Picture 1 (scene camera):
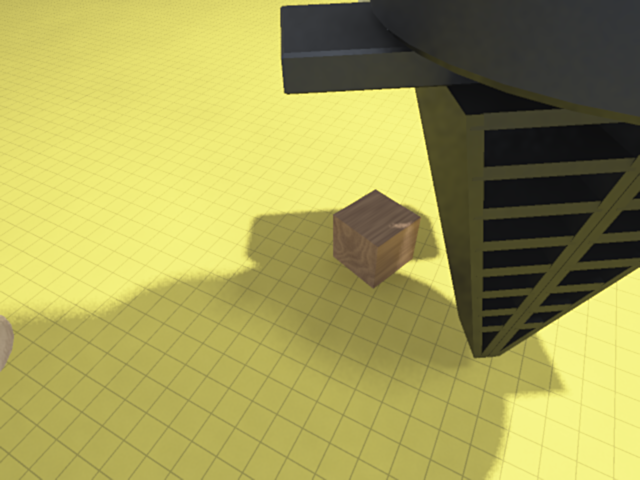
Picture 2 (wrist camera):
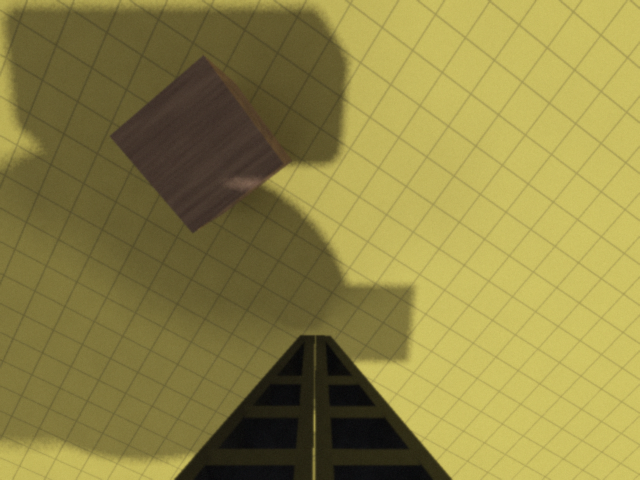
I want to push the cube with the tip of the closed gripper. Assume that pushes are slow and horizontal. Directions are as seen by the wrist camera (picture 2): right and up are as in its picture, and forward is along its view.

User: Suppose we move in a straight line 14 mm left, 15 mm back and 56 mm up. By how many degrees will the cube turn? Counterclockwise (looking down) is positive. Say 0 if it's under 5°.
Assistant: 47

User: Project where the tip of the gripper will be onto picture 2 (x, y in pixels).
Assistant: (252, 139)

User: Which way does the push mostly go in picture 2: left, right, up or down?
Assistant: up

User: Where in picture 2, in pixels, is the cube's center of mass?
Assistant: (215, 150)

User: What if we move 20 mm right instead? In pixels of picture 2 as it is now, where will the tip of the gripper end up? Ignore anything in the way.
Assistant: (387, 360)

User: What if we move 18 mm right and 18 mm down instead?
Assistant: (379, 426)
